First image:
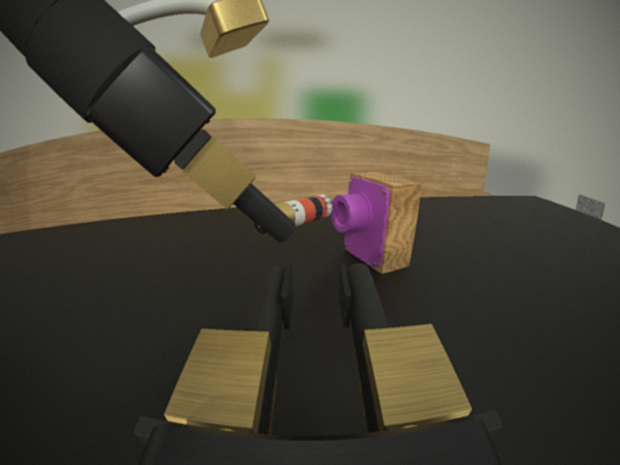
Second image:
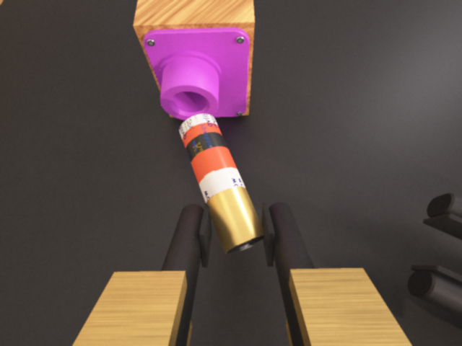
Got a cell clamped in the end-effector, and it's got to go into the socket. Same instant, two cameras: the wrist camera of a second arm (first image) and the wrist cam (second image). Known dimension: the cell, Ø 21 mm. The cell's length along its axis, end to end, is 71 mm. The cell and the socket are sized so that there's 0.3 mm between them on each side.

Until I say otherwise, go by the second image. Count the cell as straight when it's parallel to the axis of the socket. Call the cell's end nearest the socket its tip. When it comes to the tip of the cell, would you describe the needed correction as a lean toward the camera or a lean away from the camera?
Toward

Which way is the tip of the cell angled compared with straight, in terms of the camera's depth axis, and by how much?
Away from the camera, 4.0°

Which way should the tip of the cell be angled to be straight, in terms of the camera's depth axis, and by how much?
Toward the camera, 4.0°

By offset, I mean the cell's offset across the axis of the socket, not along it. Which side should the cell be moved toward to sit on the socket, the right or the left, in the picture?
left

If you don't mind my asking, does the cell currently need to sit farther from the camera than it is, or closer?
farther

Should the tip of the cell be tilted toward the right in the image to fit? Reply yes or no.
yes
